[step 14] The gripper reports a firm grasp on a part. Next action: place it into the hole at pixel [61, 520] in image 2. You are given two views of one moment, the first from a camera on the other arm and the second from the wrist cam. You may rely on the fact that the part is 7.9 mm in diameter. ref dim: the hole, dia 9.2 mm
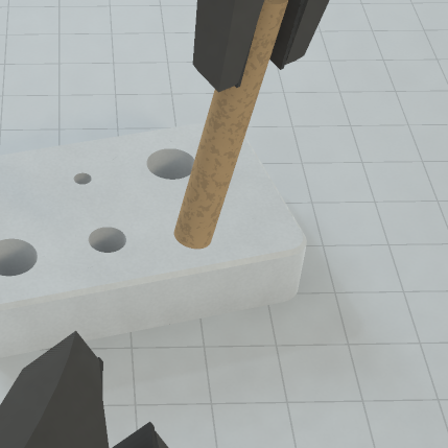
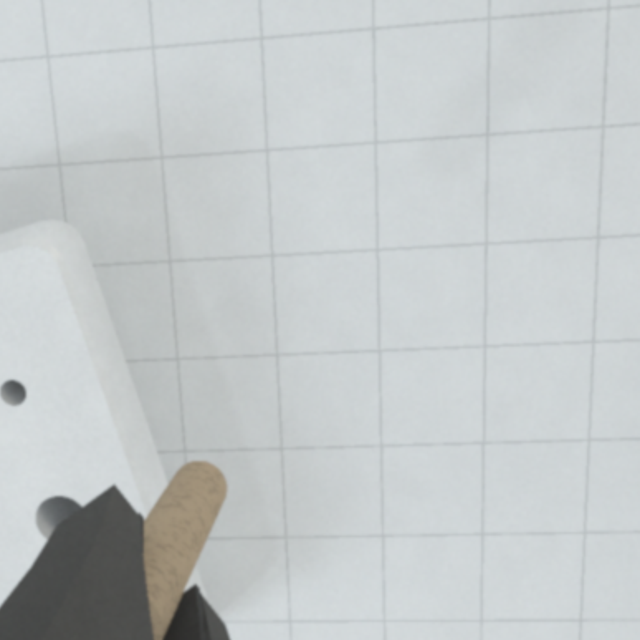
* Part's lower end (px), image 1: (192, 236)
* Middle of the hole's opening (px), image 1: (107, 239)
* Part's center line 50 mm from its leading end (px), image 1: (257, 22)
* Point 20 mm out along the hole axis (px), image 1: (108, 175)
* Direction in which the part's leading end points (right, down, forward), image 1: [-0.17, 0.72, 0.67]
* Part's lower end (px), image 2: (199, 487)
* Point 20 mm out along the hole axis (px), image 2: (34, 574)
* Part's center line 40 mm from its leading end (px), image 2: (150, 575)
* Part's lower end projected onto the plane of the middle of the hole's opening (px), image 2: (215, 424)
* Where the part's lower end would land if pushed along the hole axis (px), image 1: (185, 321)

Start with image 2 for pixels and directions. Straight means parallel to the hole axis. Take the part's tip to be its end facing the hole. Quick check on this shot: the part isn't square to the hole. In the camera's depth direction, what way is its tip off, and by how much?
Away from the camera, 8.1°

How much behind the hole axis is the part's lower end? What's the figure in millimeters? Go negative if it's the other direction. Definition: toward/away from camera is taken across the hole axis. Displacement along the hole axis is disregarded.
-26.4

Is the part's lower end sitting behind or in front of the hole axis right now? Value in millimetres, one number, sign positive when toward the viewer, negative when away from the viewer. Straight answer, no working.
26.4

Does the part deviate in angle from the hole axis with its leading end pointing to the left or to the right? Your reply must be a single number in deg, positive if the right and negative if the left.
5.2

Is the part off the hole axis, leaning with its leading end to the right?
Yes

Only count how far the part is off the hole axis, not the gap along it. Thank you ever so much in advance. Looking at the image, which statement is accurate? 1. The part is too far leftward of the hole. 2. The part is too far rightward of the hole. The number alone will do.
2

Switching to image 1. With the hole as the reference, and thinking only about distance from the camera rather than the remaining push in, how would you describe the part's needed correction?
Further from the camera
